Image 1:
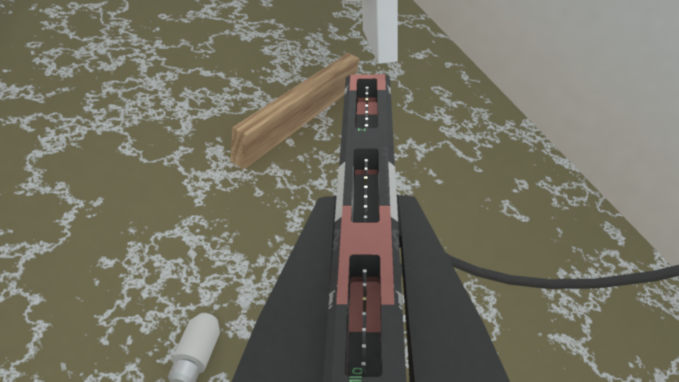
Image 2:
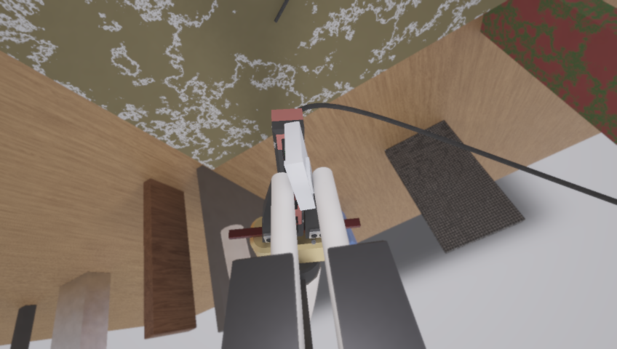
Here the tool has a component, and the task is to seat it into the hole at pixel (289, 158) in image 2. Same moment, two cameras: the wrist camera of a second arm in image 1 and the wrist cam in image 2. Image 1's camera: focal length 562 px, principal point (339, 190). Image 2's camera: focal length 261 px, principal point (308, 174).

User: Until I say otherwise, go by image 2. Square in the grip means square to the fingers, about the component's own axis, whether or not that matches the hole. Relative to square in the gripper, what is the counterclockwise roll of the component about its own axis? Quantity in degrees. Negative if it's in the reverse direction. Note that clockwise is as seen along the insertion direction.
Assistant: 5
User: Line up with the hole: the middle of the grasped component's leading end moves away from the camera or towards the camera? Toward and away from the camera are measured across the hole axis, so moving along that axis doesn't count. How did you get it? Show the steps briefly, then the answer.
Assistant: Image 2: leading end at (298, 147), hole at (289, 158)
Image 1: leading end at (379, 45), hole at (366, 101)
Let g be the gap along the axis, d the offset away from image 2's camera, and s the offset to the right in image 2
s ≈ 5.1 mm
In image 2 it looks -4.8 mm out along the axis: 0.77 g + 0.64 d - 0.01 s = -4.8
In image 1 it looks 19.7 mm out along the axis: 0.87 g - 0.5 d + 0.01 s = 19.7
Solving: g = 10.8 mm, d = -20.5 mm
=> away
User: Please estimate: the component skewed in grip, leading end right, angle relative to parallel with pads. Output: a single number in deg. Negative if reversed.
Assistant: 2
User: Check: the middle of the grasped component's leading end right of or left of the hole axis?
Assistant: right
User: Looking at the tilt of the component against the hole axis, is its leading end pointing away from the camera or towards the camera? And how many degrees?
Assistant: 3° away
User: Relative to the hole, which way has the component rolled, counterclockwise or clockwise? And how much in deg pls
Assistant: 10° counterclockwise
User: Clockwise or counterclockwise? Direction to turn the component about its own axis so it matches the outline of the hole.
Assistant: clockwise
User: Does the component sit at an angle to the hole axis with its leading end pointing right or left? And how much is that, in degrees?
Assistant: 1° right
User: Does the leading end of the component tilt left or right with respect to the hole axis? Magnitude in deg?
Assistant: 1° right
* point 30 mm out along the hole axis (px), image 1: (365, 15)
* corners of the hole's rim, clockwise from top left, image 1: (356, 78), (377, 78), (378, 128), (354, 128)
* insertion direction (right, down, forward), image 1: [0.04, 0.78, 0.63]
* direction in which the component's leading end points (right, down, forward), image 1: [0.06, 0.81, 0.59]
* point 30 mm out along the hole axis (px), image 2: (293, 204)
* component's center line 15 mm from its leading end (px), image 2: (300, 171)
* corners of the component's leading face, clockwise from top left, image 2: (283, 123), (299, 120), (310, 167), (297, 169)
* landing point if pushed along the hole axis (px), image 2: (296, 131)
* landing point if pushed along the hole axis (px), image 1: (379, 72)
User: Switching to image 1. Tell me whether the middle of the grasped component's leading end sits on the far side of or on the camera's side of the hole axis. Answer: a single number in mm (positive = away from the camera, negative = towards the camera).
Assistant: 20.8
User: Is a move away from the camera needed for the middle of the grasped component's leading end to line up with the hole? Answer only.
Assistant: no
